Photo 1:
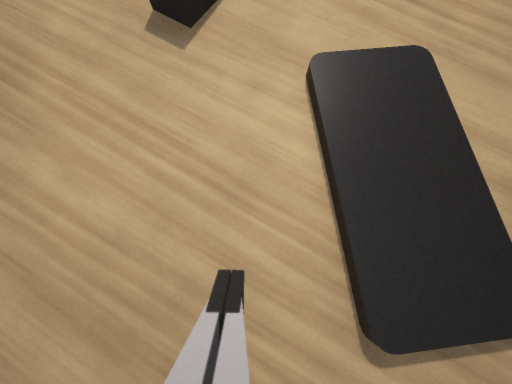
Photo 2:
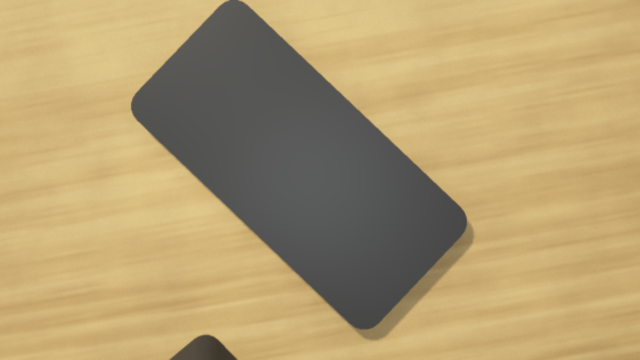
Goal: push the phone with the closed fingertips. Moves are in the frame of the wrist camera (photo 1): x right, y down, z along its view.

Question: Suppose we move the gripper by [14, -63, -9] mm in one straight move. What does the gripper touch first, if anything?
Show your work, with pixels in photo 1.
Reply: Path of the gripper's tip: [231, 289] to [260, 152]
Height above the table: 5 mm to 31 mm
Nothing is in the way.
Answer: Nothing
